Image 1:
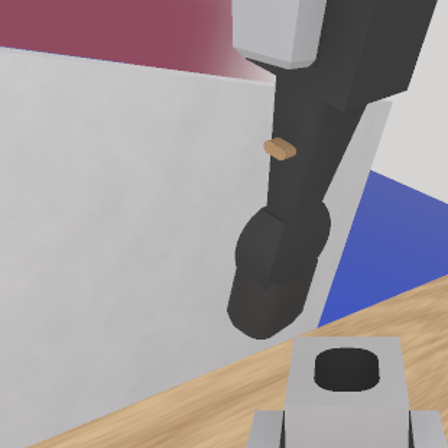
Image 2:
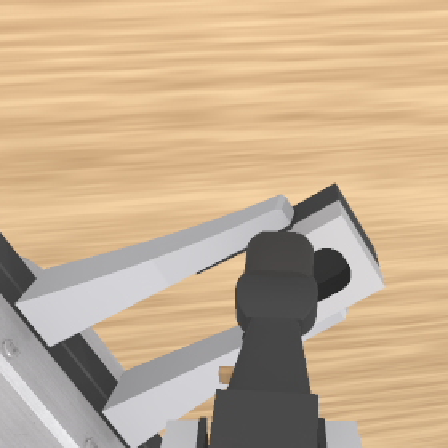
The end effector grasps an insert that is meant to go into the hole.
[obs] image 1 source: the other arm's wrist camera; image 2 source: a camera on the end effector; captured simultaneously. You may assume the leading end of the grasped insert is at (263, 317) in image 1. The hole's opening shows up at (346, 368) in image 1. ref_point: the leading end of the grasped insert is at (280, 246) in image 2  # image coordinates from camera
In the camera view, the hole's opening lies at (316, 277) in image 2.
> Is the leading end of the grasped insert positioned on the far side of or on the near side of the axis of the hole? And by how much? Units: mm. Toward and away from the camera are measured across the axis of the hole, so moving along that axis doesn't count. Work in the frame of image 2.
Near side, 12 mm
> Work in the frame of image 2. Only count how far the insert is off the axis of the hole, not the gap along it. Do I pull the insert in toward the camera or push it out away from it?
Push it out away from the camera, 12 mm.
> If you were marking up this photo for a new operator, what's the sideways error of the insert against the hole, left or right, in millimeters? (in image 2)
Left, 7 mm
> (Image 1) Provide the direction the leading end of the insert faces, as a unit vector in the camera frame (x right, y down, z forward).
[-0.27, 0.79, 0.56]
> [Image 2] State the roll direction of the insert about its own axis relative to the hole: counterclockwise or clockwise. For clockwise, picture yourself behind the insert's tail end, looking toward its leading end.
Clockwise
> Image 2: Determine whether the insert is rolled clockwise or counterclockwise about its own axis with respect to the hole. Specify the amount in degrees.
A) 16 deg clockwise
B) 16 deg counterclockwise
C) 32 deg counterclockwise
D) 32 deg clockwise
D
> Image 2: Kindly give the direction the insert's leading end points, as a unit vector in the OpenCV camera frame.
[0.05, -0.68, 0.73]
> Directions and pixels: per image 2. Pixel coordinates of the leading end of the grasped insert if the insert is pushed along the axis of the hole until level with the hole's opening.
(281, 228)
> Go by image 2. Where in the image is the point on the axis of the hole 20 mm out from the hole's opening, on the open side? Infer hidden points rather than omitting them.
(320, 318)
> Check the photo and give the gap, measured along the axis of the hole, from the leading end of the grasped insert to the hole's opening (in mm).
10 mm
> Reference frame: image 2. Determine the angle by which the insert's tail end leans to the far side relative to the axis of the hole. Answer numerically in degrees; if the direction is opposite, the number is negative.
20
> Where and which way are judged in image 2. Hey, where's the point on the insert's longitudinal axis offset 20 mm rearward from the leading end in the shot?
(275, 317)
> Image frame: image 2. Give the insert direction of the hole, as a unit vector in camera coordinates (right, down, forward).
[0.00, -0.39, 0.92]
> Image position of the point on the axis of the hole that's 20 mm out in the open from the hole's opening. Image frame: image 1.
(346, 261)
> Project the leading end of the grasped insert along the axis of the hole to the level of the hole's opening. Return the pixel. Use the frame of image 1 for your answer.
(266, 370)
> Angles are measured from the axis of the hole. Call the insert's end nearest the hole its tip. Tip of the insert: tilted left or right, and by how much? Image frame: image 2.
Right by 4°
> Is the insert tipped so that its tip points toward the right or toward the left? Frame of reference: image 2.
Its tip points toward the right.
